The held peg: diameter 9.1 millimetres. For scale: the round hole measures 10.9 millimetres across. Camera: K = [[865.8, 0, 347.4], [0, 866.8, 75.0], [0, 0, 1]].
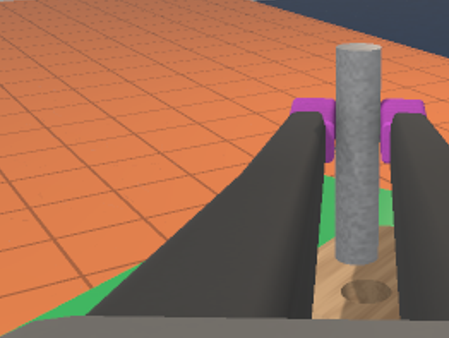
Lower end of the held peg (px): (356, 256)
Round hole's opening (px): (366, 291)
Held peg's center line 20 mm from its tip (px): (357, 165)
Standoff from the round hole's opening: 9.0 mm
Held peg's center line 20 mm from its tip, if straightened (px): (357, 166)

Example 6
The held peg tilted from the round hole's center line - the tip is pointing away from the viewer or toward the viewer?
Toward

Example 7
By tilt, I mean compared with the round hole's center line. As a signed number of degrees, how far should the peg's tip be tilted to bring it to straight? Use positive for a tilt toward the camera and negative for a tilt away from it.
-2°

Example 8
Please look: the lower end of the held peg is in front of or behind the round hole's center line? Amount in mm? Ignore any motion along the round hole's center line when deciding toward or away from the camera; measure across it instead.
In front, 1.8 mm
